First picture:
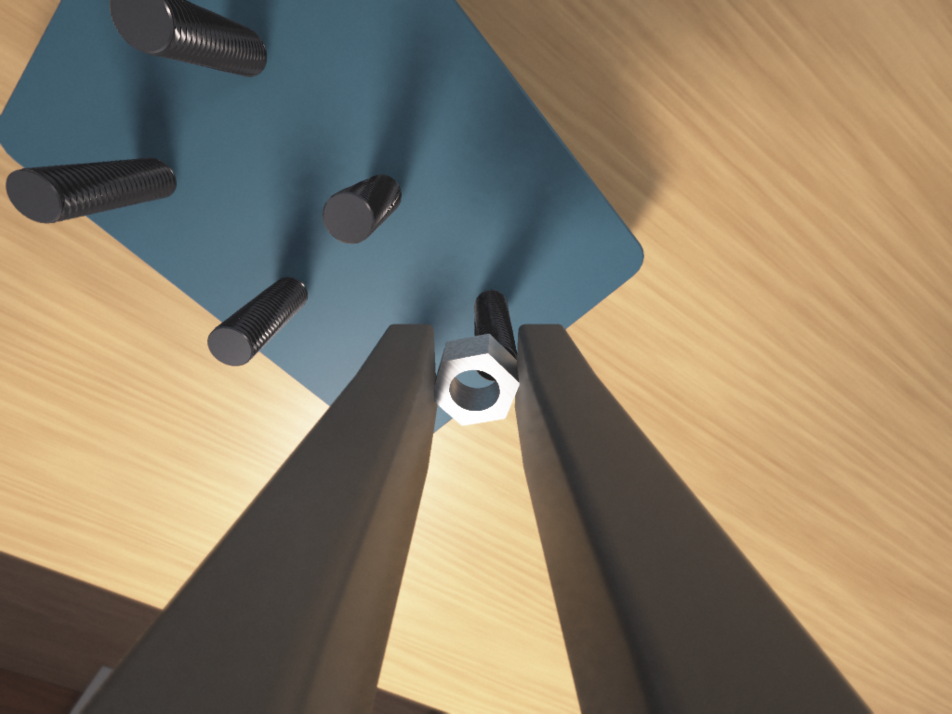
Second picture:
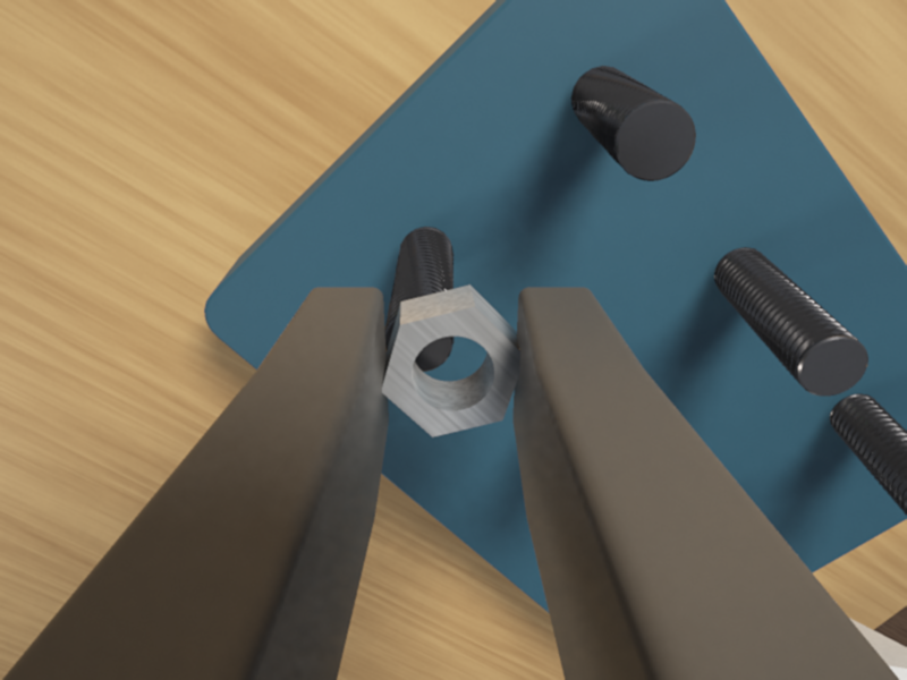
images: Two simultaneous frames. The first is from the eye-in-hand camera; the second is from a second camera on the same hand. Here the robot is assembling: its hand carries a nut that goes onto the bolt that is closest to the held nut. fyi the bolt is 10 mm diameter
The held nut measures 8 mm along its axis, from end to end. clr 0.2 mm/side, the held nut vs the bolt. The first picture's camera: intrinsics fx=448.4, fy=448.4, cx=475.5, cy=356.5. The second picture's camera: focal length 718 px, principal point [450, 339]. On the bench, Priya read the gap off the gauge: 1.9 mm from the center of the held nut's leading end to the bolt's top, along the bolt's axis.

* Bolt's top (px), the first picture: [496, 363]
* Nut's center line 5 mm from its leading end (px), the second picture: [451, 362]
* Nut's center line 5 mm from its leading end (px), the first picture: [475, 381]
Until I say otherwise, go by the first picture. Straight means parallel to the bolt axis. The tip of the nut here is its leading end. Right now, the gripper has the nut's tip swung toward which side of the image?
Right
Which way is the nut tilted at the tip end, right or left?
Right
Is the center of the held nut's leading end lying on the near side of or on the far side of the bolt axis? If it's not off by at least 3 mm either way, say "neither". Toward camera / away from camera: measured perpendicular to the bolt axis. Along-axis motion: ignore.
neither
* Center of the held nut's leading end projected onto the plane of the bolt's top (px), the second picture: [449, 340]
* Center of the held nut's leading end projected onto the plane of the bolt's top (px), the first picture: [476, 364]
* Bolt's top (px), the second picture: [418, 342]
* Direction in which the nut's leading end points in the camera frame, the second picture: [-0.05, -0.39, 0.92]
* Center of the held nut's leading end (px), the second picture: [449, 347]
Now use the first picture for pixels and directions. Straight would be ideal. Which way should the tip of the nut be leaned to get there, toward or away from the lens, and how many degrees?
Away from the lens, 4°
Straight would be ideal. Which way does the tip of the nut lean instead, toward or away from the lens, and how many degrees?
Toward the lens, 4°
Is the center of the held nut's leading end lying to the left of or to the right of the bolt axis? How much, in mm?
4.3 mm left
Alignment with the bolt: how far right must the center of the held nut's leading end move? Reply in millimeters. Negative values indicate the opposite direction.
4.3
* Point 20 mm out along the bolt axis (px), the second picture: [410, 423]
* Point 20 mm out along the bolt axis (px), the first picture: [500, 414]
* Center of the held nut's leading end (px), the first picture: [476, 368]
